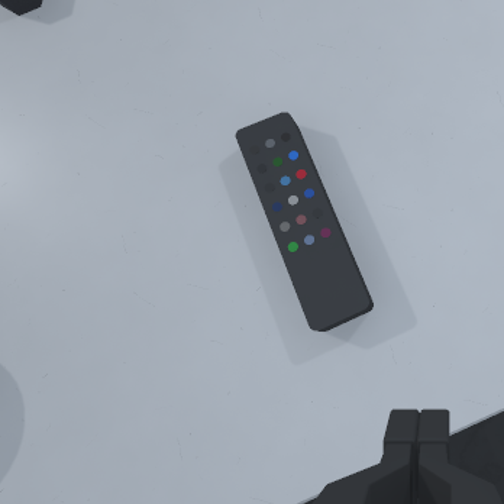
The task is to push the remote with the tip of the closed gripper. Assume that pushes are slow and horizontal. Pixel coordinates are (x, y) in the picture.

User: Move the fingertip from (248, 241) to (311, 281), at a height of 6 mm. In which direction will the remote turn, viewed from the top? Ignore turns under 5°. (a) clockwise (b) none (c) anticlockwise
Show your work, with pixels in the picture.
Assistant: In the picture, it goes mostly right.
The center of mass is at (303, 218).
The push's line passes below the center of mass.
Pushing right, below the center of mass, turns it counterclockwise.
Answer: c
